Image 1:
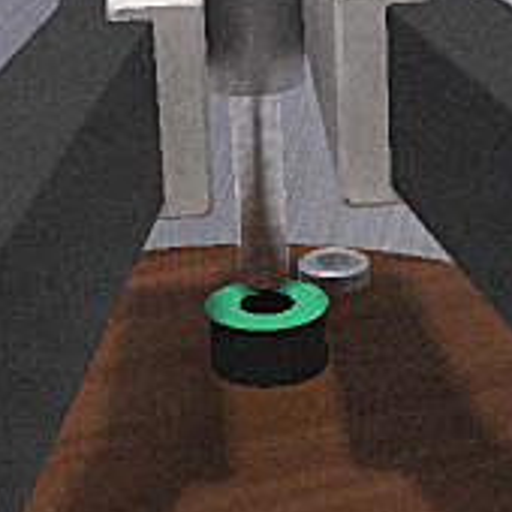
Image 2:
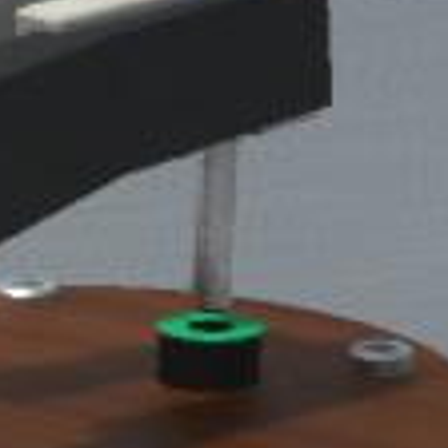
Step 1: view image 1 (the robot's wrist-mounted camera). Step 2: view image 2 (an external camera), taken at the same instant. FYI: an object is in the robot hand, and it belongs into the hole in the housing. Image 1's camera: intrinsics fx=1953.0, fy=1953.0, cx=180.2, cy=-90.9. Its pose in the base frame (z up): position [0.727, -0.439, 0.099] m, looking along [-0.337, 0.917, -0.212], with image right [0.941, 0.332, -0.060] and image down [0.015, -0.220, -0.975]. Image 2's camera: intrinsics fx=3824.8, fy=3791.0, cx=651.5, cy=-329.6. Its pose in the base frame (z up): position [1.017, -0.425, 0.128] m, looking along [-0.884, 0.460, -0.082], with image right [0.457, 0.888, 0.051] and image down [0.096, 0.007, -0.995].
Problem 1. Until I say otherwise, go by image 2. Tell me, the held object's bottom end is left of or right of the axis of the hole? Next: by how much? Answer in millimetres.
0.0 mm
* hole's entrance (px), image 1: [266, 303]
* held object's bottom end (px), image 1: [264, 285]
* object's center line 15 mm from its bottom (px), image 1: [255, 115]
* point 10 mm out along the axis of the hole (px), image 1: [260, 191]
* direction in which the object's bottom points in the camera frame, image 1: [0.06, 0.98, 0.21]
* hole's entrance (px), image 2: [210, 326]
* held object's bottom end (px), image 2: [210, 310]
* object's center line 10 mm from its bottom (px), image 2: [214, 208]
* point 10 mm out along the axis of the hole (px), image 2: [214, 225]
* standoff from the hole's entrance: 1.6 mm
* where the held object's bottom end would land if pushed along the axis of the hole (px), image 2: [210, 326]
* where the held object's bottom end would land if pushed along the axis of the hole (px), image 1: [265, 303]
